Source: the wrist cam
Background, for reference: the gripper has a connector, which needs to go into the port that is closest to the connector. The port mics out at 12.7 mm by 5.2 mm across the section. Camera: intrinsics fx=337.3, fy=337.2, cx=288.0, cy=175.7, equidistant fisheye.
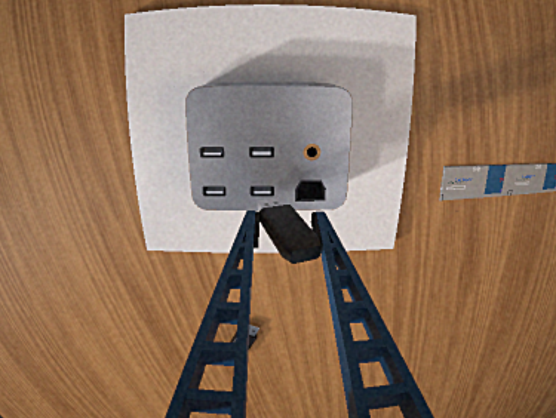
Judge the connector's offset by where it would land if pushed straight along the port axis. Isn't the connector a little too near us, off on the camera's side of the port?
No
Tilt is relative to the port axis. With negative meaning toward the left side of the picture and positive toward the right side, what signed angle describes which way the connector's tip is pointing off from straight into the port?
-20°
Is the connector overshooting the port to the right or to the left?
right
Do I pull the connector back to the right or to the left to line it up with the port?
left
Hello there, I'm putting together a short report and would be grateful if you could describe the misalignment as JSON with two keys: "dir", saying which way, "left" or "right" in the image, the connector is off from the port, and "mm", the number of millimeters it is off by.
{"dir": "right", "mm": 3.3}
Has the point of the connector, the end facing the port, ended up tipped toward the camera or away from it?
Toward the camera
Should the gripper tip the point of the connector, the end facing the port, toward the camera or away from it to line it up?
Away from it
